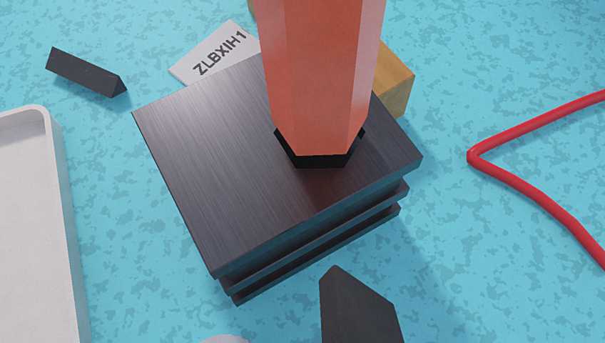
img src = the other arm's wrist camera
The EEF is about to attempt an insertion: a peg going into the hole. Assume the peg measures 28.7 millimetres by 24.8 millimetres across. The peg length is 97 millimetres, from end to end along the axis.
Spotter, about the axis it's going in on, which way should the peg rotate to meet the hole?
Clockwise
